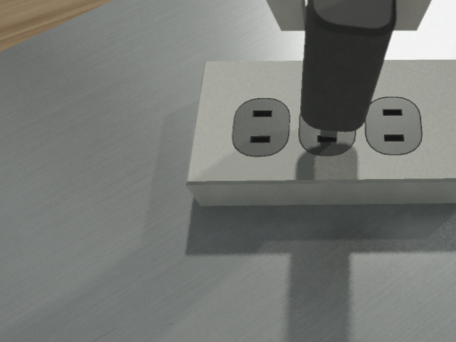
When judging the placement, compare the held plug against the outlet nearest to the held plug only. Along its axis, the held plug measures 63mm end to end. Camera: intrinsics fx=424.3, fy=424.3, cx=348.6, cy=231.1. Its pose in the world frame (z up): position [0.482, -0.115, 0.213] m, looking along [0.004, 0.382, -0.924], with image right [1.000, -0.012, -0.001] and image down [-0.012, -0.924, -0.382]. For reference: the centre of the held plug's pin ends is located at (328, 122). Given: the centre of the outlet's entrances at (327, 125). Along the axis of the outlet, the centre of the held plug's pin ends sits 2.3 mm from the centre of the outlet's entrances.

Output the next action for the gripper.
Tilt the held plug's upper end 8.3° to the left and 3.2° away from the viewer, pivoting on its tip. Move the held plug 0.7 mm to the left. Then push it straight in.
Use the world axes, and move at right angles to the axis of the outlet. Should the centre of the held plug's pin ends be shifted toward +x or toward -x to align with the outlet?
-x
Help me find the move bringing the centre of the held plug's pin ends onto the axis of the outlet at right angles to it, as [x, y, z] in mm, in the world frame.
[-0.7, 0.1, 0.0]
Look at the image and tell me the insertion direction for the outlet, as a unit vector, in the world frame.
[0.00, 0.00, -1.00]
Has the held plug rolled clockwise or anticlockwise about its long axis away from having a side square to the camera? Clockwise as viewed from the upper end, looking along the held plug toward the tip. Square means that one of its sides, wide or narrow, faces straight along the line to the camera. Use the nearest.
Anticlockwise
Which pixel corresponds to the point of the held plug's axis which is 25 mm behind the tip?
(336, 81)
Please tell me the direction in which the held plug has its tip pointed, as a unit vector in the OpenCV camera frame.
[-0.15, 0.34, 0.93]
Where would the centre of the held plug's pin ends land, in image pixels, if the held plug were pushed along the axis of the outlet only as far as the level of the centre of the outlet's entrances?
(329, 125)
